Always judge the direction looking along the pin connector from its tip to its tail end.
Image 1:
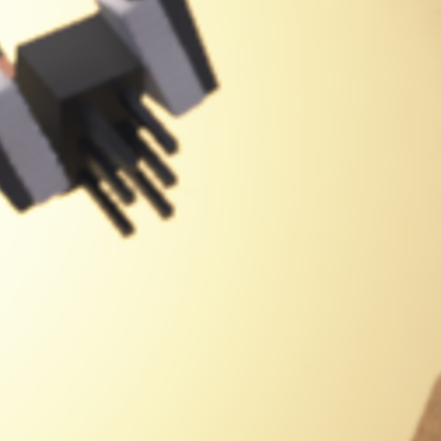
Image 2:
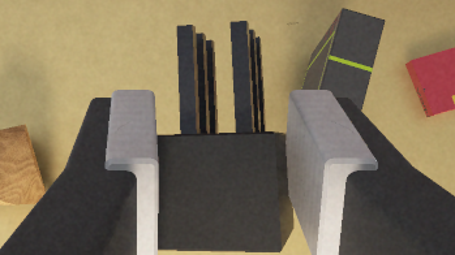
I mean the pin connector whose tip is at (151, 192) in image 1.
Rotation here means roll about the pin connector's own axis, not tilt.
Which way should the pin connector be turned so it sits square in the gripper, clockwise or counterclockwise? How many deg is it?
Counterclockwise, 16.3 degrees
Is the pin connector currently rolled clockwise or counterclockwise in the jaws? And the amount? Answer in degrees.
Clockwise, 16.3 degrees
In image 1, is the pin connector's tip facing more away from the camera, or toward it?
Toward
